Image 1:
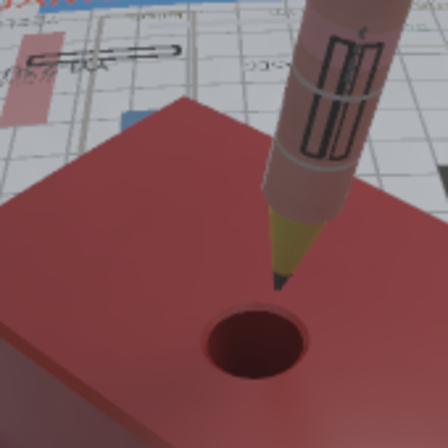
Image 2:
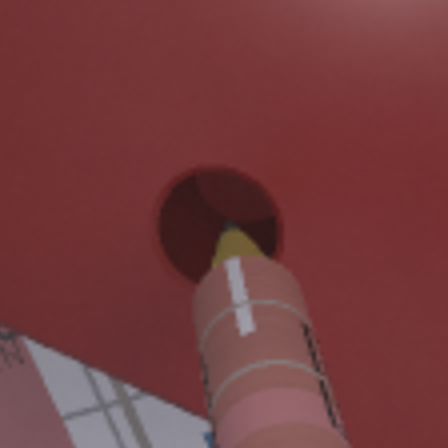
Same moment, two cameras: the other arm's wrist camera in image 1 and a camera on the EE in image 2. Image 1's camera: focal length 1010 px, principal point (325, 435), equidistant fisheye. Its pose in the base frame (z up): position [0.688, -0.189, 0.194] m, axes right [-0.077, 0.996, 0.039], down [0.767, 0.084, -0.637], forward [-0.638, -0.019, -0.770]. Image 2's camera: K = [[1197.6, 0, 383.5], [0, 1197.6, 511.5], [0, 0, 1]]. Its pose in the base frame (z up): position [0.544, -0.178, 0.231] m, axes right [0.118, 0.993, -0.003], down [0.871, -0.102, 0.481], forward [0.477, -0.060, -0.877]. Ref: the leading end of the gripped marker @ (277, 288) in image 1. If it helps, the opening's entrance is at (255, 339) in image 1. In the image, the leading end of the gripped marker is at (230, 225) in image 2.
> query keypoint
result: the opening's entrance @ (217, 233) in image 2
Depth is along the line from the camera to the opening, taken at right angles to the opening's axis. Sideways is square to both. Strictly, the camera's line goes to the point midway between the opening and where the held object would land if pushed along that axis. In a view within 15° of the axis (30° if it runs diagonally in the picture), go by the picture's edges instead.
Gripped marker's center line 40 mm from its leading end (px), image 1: (335, 83)
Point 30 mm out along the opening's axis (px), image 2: (179, 317)
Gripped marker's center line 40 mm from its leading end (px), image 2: (270, 404)
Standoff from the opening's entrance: 8 mm
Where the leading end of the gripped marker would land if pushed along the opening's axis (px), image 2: (237, 207)
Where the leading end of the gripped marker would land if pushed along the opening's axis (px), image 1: (277, 327)

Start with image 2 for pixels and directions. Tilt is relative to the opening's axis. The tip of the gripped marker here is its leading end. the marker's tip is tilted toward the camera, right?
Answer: yes

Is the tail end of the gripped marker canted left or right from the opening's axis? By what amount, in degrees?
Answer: Right, 13.4 deg

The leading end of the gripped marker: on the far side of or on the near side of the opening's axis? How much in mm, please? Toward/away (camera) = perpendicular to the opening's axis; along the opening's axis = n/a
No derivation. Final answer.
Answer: Near side, 4 mm
